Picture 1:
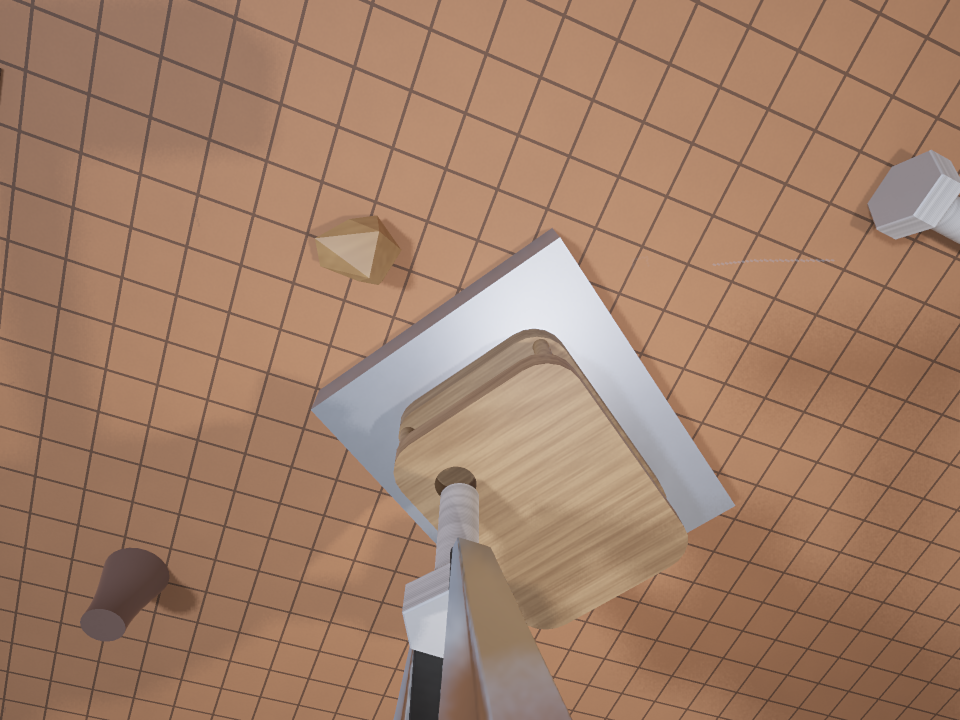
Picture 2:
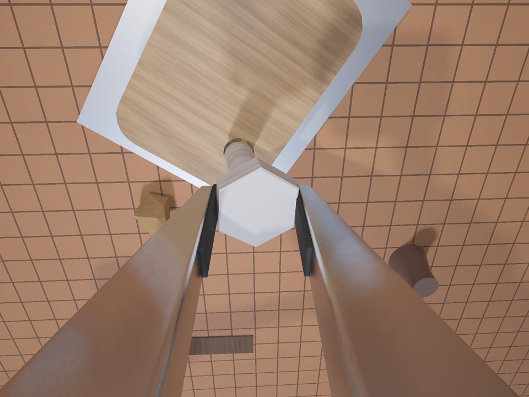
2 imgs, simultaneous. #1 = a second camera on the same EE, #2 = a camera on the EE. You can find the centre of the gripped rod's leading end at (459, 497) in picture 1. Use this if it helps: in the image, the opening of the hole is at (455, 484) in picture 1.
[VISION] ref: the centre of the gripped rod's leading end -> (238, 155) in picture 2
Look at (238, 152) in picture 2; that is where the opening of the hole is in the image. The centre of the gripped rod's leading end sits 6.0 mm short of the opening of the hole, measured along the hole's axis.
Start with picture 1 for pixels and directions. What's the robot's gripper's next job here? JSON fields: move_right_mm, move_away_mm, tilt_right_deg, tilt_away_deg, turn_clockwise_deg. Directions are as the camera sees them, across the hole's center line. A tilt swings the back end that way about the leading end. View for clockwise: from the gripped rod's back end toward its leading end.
{"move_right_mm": -1.1, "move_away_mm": -0.5, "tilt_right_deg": 3, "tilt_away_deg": -8, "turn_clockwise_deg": 0}
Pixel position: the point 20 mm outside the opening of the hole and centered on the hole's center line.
(456, 527)
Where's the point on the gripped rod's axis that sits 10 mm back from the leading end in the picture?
(458, 523)
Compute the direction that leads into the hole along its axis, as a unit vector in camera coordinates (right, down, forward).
[-0.05, -0.39, 0.92]
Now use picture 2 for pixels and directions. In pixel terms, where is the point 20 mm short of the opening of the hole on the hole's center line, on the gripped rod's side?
(238, 173)
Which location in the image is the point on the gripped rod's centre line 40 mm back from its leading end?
(257, 205)
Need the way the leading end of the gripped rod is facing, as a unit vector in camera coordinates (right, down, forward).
[-0.19, -0.47, 0.86]
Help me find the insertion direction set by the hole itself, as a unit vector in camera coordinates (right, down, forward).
[-0.05, -0.48, 0.88]
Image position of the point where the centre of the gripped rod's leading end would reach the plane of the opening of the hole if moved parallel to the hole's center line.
(238, 150)
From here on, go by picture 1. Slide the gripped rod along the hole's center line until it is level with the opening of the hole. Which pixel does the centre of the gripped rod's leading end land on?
(459, 485)
